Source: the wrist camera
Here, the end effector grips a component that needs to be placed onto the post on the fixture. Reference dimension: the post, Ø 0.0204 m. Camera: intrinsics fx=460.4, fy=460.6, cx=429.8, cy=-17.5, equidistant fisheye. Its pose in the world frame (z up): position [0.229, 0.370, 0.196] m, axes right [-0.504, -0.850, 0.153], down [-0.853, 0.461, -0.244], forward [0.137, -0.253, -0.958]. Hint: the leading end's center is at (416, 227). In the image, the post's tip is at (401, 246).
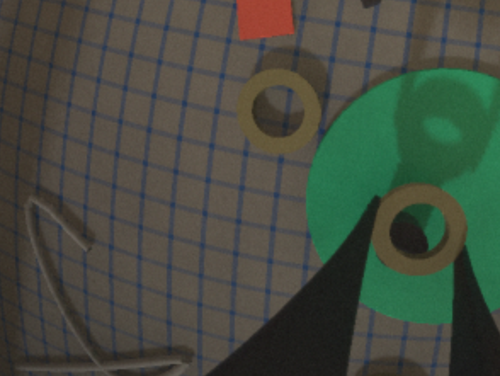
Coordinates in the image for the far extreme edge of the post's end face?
(410, 268)
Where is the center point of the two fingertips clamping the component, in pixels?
(417, 224)
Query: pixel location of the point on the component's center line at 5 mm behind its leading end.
(419, 230)
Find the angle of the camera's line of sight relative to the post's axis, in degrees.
19°
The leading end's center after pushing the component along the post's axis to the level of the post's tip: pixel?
(415, 224)
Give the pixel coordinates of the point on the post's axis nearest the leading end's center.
(402, 249)
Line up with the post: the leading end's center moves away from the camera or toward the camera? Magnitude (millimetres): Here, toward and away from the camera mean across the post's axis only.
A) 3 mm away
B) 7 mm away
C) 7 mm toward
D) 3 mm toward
B
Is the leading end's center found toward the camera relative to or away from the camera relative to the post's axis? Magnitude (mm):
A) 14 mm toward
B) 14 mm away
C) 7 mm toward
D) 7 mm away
C
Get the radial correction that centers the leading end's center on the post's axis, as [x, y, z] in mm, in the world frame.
[-5.0, 9.0, 0.0]
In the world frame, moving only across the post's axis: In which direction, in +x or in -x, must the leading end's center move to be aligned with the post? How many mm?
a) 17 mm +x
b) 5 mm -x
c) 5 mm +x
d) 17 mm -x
b
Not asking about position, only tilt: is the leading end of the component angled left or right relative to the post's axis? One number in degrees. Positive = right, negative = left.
-4
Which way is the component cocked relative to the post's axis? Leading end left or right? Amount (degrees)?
left, 4°
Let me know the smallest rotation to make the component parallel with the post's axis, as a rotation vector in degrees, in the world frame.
[-4, 0, 0]
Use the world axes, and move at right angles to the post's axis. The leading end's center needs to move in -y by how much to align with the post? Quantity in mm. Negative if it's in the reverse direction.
-9
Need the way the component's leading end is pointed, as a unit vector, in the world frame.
[0.01, 0.06, -1.00]
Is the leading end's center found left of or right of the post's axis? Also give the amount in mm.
right, 8 mm
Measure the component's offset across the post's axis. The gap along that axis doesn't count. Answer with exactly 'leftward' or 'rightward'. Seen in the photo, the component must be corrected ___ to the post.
leftward
